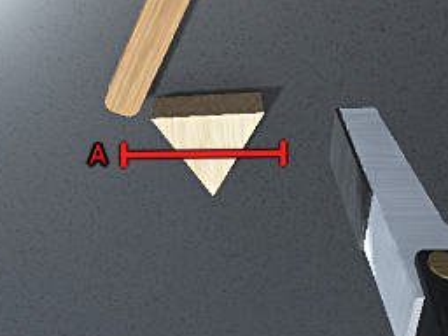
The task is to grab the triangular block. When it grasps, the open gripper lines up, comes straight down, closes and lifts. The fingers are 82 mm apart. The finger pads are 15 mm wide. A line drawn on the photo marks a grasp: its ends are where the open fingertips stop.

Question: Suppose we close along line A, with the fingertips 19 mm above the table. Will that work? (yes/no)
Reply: no
